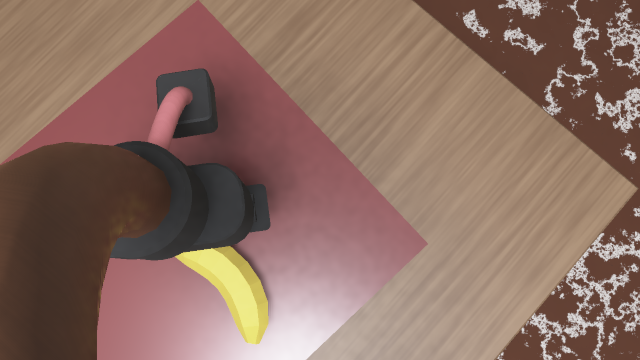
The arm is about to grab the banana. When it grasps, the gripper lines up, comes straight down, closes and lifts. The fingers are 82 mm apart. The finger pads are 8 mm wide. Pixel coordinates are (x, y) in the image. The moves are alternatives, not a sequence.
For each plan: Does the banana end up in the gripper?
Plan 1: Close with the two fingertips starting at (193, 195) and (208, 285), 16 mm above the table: No.
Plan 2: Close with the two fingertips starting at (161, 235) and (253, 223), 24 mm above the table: No.
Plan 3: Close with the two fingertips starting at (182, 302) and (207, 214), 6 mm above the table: Yes.
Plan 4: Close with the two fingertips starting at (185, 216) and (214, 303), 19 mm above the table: No.
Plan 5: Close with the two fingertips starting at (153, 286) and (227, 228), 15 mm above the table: No.
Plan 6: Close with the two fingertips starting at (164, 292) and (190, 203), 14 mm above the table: No.
